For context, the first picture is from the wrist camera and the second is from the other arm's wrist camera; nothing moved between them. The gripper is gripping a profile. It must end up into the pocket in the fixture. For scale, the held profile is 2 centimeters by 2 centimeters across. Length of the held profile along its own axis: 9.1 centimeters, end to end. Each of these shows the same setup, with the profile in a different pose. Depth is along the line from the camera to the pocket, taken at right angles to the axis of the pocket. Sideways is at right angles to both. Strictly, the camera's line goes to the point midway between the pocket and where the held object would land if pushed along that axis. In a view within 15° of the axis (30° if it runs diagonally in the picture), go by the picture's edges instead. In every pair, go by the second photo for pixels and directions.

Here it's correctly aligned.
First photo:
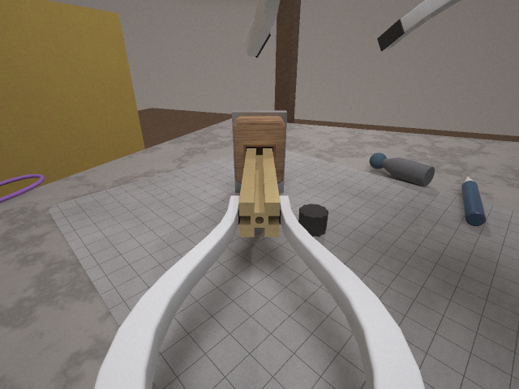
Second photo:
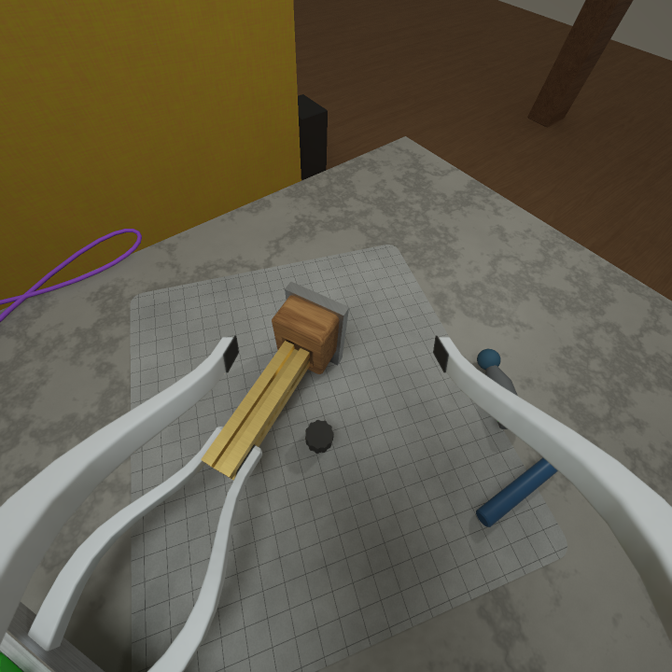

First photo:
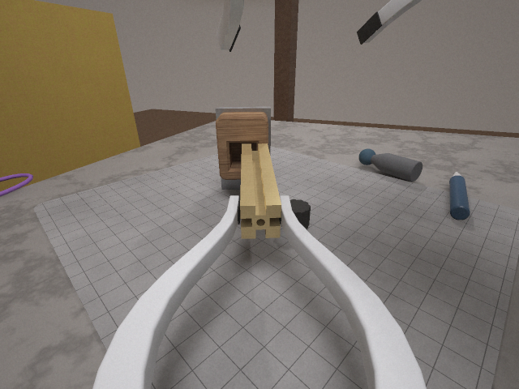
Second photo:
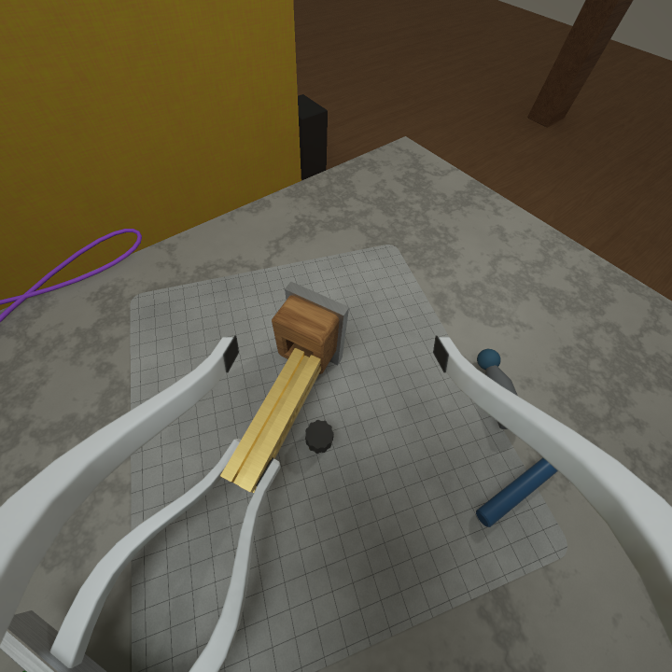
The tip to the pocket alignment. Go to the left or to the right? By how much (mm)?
8.7 mm left

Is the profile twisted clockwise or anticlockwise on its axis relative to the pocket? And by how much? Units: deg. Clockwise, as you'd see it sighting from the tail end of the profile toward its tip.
0.6° clockwise

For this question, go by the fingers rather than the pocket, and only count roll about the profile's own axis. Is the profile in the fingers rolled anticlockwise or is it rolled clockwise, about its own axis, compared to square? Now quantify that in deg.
0.1° clockwise

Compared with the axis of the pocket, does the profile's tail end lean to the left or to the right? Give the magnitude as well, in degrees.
3.6° right
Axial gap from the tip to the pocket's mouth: 1.2 mm

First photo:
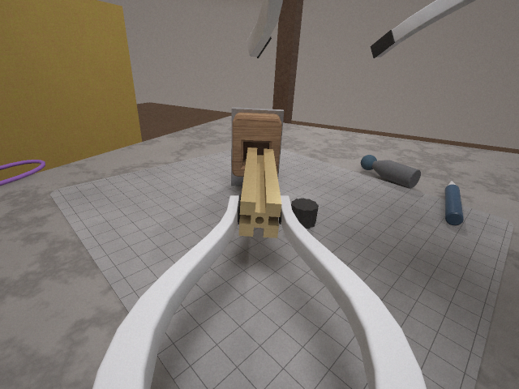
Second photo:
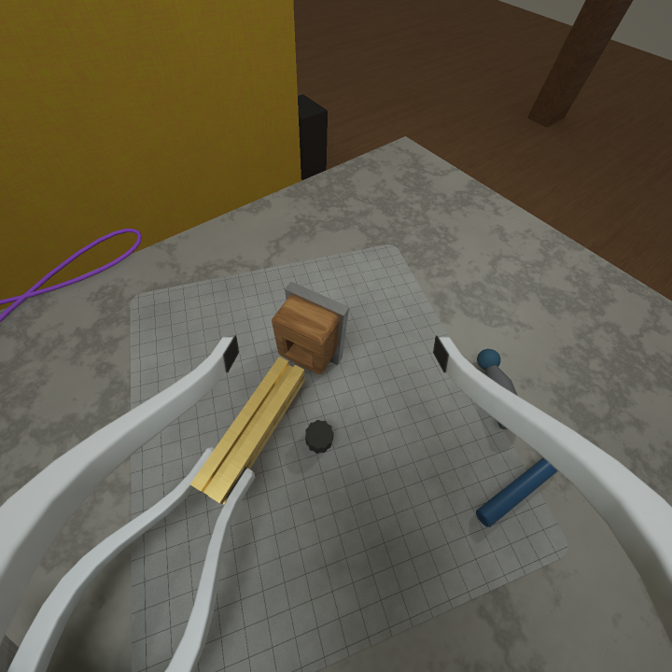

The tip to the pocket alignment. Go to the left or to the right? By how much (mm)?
2.9 mm left

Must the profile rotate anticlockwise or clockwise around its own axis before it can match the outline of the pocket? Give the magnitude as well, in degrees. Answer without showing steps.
1.6° anticlockwise

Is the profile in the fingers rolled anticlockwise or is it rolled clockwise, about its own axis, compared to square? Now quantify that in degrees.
4.4° clockwise

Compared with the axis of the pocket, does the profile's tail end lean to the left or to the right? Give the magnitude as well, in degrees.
0.0°
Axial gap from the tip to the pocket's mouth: 13.2 mm

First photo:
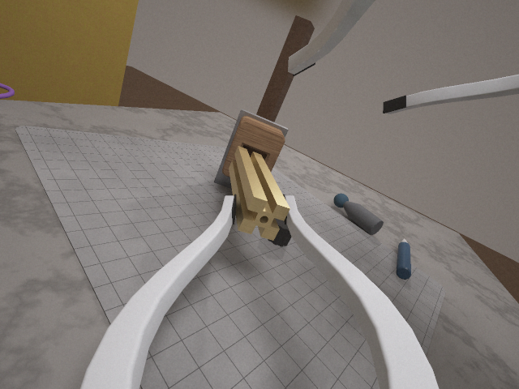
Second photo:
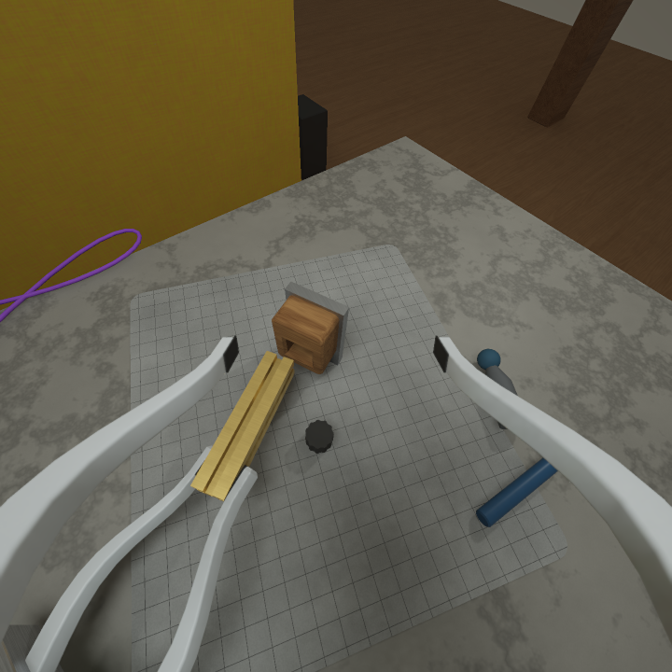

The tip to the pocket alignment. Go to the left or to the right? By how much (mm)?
6.3 mm right

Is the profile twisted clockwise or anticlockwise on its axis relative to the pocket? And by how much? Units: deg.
1.2° clockwise

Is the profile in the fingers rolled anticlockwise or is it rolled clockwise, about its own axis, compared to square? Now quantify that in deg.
23.9° clockwise

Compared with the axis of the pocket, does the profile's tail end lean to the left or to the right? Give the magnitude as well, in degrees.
6.3° right
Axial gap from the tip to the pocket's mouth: 13.3 mm

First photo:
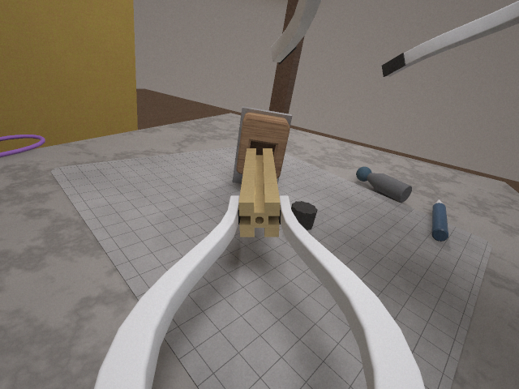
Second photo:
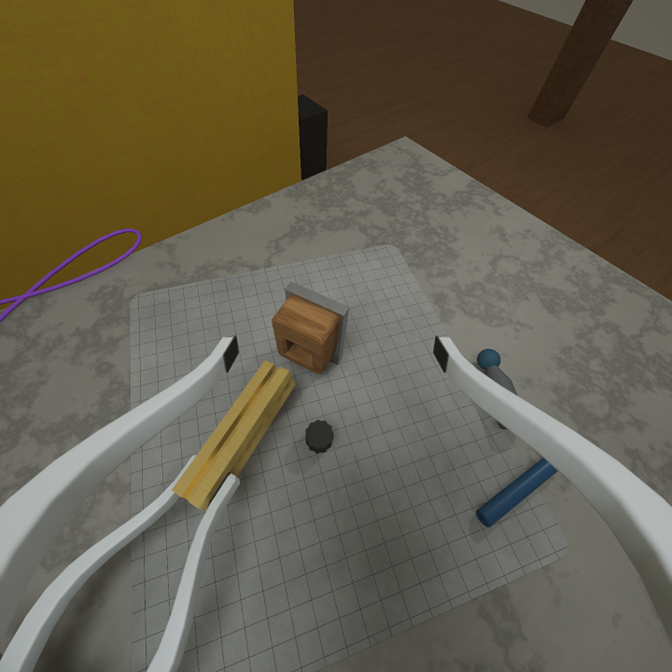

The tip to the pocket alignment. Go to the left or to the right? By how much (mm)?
2.5 mm right

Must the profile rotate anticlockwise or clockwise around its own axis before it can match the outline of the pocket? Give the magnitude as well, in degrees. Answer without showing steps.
9.4° clockwise

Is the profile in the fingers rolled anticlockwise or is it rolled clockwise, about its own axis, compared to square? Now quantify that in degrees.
0.0°

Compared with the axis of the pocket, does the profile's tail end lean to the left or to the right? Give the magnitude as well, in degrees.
0.0°
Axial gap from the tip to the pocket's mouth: 20.2 mm
